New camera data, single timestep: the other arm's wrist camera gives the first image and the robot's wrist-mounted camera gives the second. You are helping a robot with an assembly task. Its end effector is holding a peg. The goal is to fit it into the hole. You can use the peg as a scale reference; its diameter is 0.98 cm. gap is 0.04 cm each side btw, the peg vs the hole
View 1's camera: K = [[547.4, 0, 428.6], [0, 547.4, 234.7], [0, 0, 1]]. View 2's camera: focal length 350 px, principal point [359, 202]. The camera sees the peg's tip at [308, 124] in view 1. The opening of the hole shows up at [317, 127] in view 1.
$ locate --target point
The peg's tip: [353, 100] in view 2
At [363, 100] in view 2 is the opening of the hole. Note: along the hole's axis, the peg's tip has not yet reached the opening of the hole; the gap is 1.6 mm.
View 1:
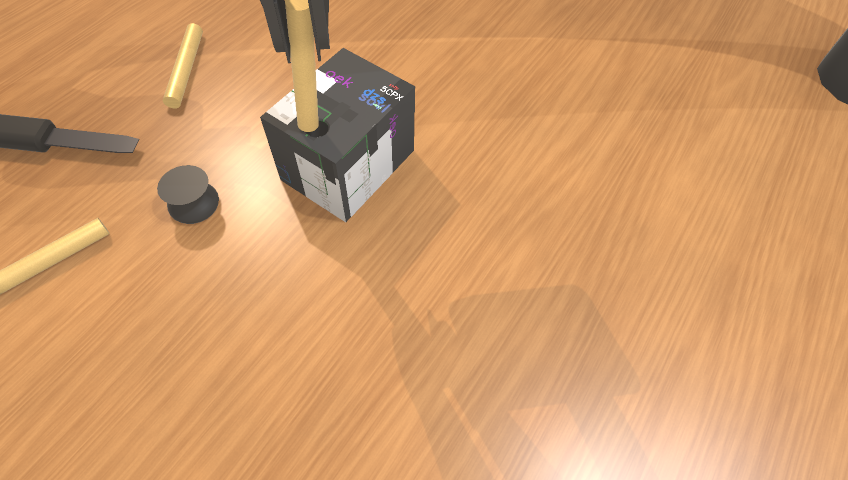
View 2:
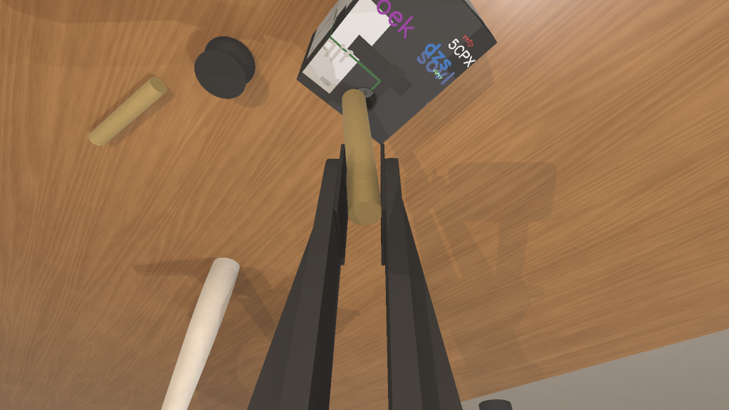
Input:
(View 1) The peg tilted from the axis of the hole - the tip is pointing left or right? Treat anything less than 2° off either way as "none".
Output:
Left

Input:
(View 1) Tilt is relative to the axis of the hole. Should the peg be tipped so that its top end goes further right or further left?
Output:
left

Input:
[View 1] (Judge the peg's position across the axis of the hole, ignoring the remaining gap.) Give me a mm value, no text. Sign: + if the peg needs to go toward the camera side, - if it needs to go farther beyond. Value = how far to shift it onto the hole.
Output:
2

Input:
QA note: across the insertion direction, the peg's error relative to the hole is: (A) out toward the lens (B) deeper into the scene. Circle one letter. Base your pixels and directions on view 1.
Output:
B
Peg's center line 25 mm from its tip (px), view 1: [304, 83]
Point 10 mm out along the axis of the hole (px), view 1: [314, 112]
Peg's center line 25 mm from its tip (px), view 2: [357, 133]
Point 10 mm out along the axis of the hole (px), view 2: [362, 113]
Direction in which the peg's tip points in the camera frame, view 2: [-0.06, -0.70, 0.71]
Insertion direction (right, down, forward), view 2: [0.03, -0.70, 0.71]
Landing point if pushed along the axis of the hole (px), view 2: [353, 98]
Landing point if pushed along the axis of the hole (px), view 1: [308, 126]
